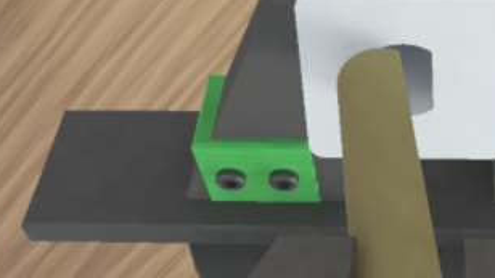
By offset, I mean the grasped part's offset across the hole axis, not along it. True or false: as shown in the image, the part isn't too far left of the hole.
False
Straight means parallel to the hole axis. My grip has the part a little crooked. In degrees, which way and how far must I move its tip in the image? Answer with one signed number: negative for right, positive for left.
-10°
